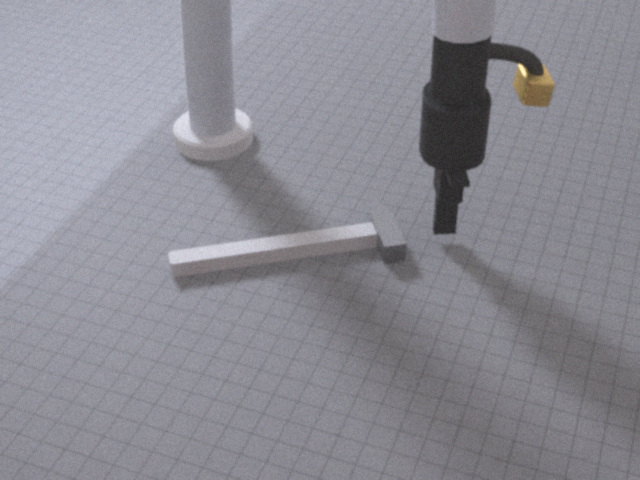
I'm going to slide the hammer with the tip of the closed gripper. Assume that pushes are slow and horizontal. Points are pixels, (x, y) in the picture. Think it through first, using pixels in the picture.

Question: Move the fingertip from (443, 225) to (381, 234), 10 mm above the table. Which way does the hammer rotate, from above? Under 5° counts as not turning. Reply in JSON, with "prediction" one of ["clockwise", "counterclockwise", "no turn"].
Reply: Center of mass: (370, 234)
The line of the push goes through the center of mass.
That leaves almost no lever to turn it.
Answer: {"prediction": "no turn"}
